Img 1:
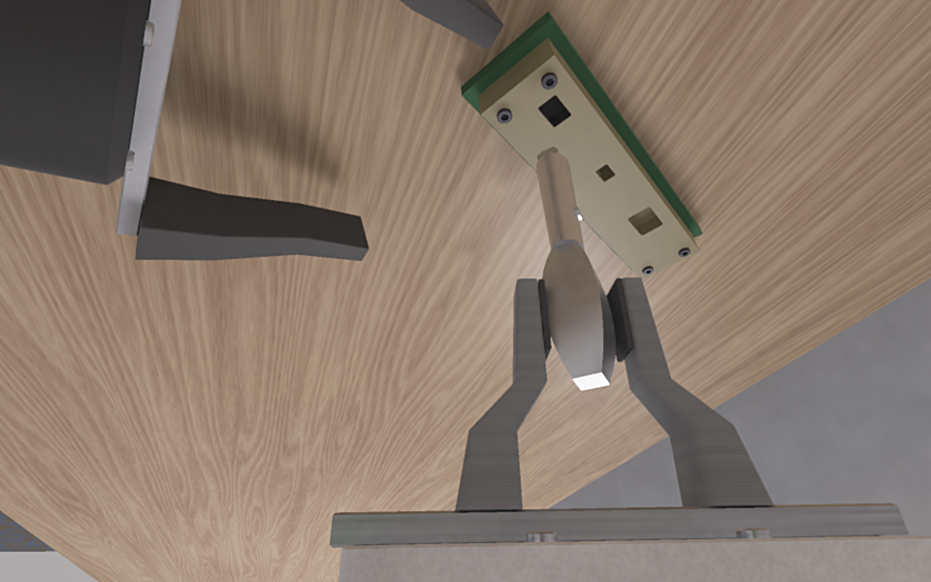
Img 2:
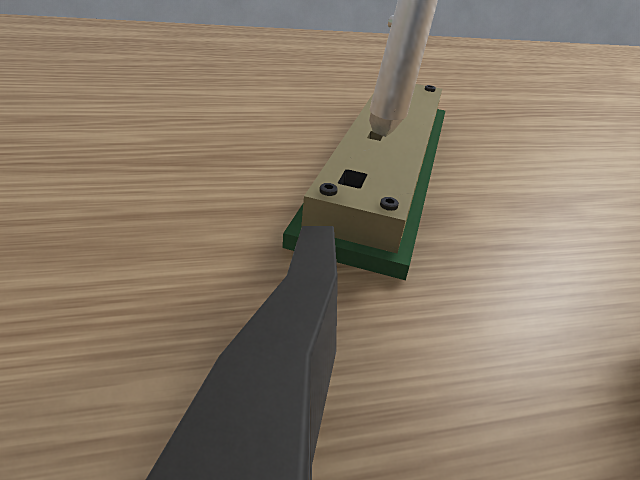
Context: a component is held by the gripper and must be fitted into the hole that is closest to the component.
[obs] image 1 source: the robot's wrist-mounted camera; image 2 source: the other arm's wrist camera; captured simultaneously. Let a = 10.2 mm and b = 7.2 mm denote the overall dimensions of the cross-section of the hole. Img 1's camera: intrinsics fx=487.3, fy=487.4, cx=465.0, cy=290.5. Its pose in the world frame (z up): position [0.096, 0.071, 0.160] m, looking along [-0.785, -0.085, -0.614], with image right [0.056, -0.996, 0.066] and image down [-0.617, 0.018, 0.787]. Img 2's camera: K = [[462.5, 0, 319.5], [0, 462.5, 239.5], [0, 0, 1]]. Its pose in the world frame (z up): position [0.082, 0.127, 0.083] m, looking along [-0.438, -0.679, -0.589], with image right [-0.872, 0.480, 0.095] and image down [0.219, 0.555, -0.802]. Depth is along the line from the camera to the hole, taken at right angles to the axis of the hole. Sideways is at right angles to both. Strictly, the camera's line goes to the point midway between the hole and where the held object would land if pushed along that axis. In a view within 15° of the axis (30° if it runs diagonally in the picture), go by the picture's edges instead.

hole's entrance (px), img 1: (554, 111)
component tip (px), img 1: (550, 155)
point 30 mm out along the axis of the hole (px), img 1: (573, 169)
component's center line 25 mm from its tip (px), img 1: (560, 212)
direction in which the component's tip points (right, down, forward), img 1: [-0.02, -0.82, 0.58]
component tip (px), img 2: (383, 131)
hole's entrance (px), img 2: (352, 178)
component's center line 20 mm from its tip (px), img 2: (402, 59)
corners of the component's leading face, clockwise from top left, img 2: (372, 131), (381, 125), (394, 130), (385, 137)
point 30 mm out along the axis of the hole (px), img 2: (368, 78)
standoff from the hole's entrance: 16 mm
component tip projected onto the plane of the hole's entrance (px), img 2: (374, 180)
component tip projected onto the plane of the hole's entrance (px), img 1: (542, 127)

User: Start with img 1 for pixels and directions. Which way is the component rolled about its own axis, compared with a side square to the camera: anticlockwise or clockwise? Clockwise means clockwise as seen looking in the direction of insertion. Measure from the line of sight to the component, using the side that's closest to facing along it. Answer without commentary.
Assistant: anticlockwise

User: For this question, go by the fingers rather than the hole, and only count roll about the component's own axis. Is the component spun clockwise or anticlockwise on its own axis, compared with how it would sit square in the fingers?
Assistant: anticlockwise

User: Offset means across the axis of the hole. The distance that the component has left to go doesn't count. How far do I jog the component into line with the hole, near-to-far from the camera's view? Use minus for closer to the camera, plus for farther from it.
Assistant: -4 mm

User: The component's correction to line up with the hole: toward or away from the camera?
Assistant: Toward

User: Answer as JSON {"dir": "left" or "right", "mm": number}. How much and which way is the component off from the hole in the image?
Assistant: {"dir": "left", "mm": 5}

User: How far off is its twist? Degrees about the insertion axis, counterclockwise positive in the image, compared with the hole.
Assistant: -14

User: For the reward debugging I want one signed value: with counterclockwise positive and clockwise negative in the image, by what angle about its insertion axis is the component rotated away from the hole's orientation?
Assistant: -14°

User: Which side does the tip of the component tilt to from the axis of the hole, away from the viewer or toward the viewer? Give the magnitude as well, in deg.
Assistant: 2° toward

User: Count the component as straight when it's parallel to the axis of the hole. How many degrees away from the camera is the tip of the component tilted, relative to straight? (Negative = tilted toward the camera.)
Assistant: -2°
